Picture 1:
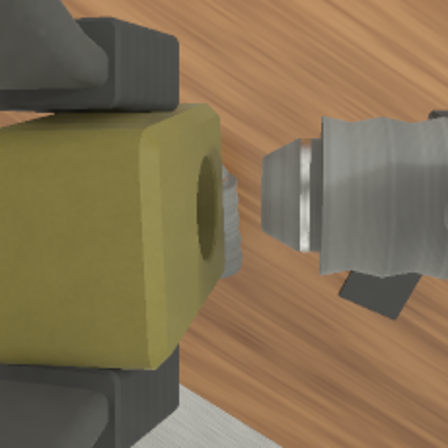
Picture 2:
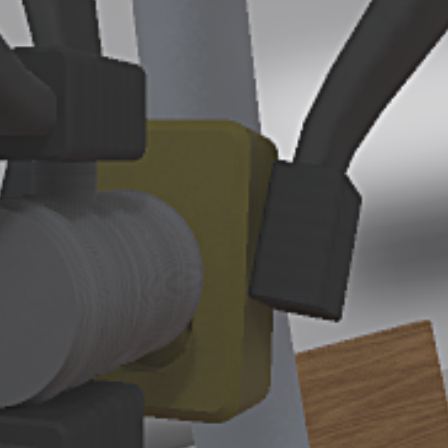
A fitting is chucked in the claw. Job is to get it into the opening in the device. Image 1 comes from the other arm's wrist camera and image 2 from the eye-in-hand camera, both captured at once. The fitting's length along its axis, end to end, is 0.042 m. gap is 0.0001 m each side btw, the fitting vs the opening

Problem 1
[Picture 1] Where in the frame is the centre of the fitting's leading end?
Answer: (262, 193)
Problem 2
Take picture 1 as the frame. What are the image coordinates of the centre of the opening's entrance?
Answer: (208, 208)
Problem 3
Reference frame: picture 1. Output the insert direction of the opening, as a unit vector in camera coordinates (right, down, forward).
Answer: [-0.98, 0.02, 0.21]
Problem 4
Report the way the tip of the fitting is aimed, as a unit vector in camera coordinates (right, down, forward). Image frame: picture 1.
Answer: [-0.99, -0.01, 0.12]
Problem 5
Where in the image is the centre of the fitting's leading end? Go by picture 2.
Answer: (146, 266)
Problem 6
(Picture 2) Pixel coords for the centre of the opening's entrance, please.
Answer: (140, 317)
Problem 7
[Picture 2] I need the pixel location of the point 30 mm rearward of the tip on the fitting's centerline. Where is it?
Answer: (41, 292)
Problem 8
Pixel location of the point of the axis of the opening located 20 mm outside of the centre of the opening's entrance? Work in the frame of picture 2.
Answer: (86, 326)
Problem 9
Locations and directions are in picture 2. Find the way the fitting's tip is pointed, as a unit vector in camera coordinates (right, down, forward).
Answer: [0.35, 0.03, 0.94]
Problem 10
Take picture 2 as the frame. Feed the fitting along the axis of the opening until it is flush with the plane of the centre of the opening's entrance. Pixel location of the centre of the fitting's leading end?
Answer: (166, 266)
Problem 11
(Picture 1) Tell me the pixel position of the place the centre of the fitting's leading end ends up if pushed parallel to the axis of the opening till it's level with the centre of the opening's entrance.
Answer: (196, 194)
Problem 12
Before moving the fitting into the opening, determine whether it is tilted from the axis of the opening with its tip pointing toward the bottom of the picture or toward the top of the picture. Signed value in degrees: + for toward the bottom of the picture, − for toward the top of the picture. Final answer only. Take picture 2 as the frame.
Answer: -4
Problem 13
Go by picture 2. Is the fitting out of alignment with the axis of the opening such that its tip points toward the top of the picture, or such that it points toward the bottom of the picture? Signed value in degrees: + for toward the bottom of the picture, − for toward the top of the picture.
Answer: -4
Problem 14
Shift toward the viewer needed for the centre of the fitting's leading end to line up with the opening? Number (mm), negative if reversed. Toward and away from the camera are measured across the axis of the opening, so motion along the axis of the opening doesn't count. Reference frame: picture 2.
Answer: -4.4
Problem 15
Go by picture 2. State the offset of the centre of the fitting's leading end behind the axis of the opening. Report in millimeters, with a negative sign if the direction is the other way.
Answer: -4.4
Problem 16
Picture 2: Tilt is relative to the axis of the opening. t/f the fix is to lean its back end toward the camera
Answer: true
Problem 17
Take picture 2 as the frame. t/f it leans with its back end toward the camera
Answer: false
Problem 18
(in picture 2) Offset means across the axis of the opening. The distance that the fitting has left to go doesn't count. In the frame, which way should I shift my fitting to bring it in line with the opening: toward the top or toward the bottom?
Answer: bottom
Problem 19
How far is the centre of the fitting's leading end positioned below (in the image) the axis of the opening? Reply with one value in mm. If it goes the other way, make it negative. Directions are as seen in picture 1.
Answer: -1.9
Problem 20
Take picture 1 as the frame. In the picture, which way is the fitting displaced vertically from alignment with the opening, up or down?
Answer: Up
